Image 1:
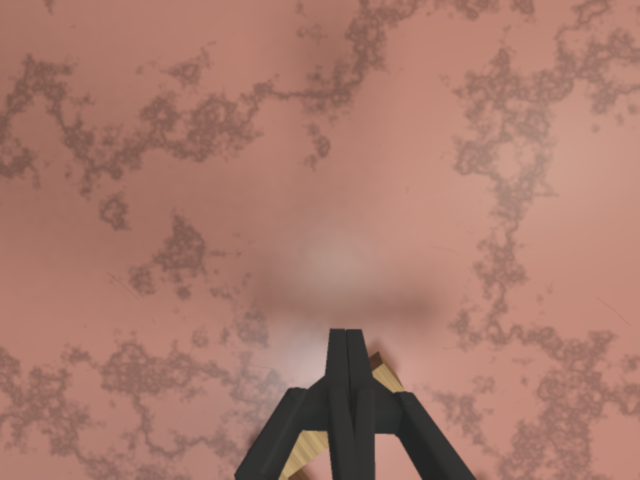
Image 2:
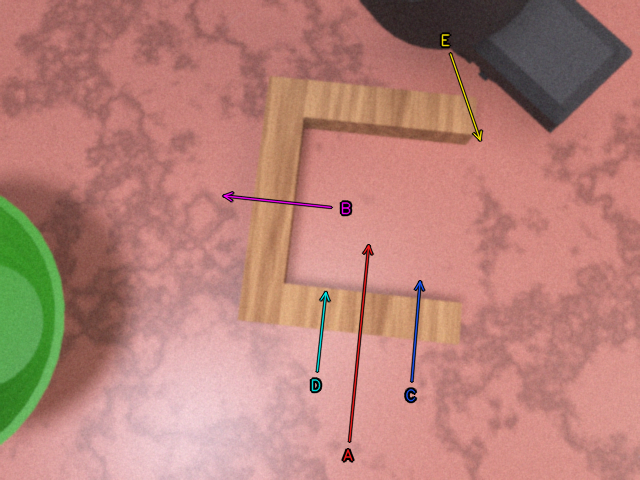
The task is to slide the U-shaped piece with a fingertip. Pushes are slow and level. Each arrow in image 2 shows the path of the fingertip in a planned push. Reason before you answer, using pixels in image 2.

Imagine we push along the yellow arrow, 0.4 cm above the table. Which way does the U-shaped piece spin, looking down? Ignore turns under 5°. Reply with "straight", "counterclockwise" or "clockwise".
Center of mass: [335, 206]
Path: [450, 53] to [480, 139]
Looking along the push, its line passes 7.6 cm left of the center of mass.
Pushing on the left turns it clockwise.
Answer: clockwise
